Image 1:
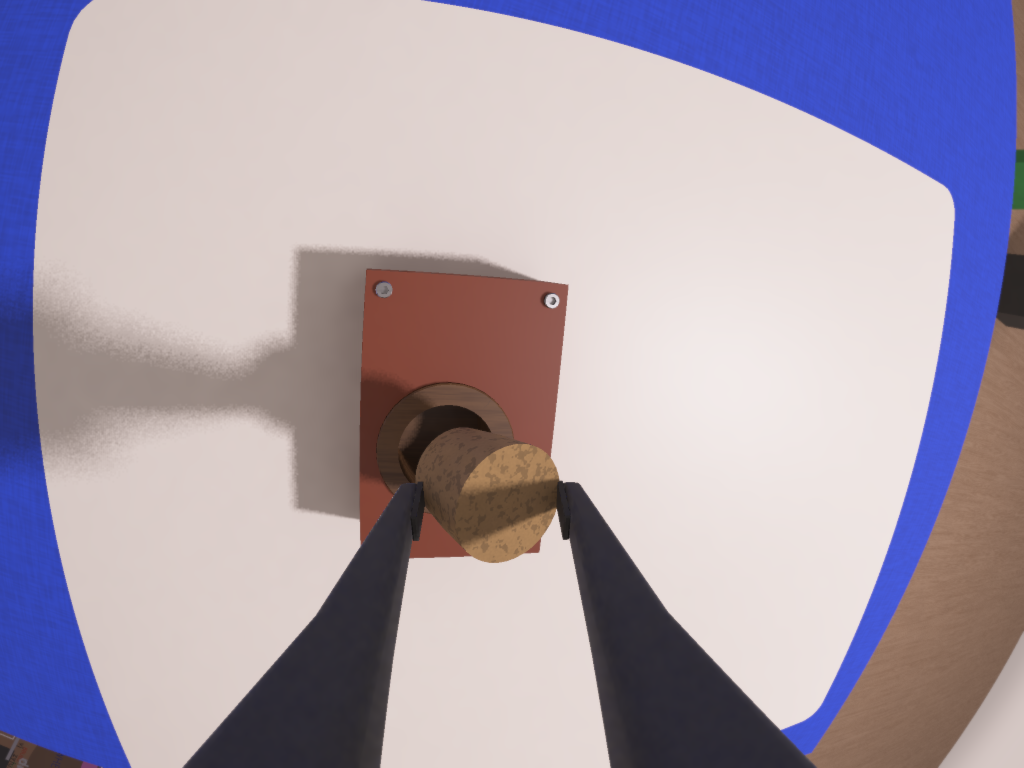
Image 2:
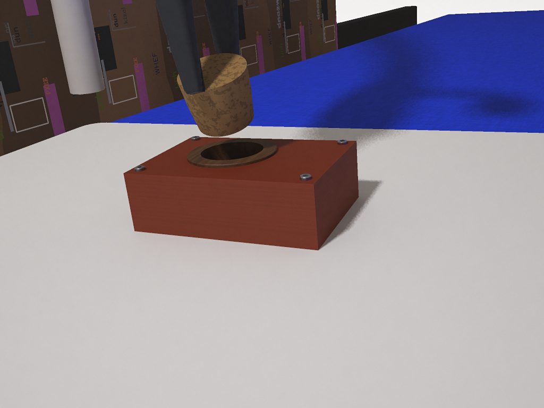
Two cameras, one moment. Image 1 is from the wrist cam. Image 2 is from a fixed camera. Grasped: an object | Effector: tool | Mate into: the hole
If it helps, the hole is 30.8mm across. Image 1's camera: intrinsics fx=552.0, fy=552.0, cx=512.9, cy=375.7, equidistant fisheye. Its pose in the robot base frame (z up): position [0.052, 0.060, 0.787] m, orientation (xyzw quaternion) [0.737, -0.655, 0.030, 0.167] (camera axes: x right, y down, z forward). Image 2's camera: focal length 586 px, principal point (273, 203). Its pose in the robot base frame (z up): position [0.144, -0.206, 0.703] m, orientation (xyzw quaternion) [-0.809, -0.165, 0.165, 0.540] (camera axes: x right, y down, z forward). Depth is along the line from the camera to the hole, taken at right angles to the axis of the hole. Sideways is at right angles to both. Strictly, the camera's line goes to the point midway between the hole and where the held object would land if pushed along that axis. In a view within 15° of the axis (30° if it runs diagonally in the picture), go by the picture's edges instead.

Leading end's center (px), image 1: (457, 472)
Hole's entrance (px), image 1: (446, 452)
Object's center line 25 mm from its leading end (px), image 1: (507, 503)
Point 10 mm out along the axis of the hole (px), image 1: (452, 463)
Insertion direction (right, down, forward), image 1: [-0.26, -0.21, 0.94]
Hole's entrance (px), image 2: (232, 150)
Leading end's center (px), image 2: (226, 119)
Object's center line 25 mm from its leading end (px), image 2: (212, 73)
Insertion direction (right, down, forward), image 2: [0.09, 0.93, 0.36]
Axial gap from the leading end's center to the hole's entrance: 15.4 mm
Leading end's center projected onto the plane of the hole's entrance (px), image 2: (229, 150)
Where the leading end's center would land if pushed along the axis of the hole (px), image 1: (449, 454)
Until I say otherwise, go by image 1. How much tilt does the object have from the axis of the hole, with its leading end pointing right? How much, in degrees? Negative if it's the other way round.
-19
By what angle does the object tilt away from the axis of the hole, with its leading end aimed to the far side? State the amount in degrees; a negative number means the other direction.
-8
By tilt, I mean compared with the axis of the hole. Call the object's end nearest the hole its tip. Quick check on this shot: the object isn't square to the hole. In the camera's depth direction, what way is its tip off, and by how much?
Toward the camera, 8°
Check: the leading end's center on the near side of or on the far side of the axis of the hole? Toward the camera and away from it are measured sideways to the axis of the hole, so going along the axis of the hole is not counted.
Far side
